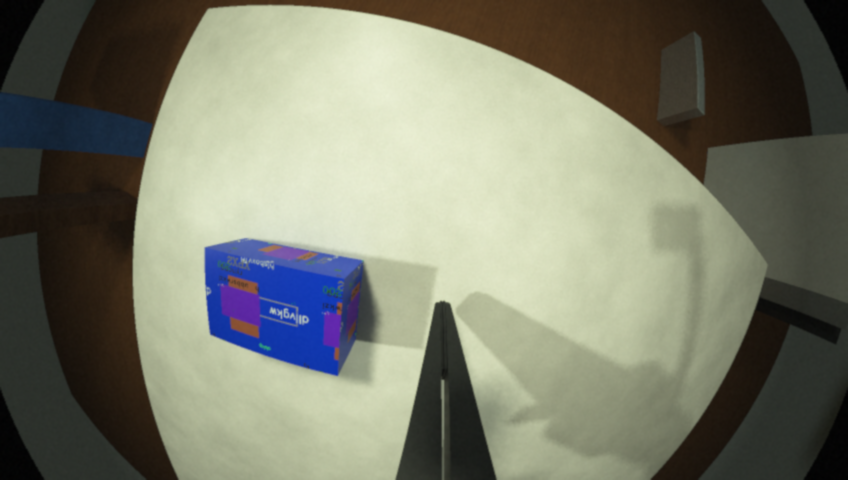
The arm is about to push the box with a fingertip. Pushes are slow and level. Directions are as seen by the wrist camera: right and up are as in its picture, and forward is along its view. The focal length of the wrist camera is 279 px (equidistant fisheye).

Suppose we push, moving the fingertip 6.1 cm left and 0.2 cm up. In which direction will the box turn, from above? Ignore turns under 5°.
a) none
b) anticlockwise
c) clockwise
a
